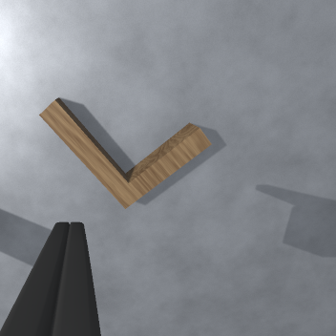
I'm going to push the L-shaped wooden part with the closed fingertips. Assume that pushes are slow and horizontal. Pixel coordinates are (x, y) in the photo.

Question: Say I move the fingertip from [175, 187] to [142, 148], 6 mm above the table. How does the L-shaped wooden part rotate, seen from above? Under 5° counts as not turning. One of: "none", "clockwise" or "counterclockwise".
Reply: counterclockwise
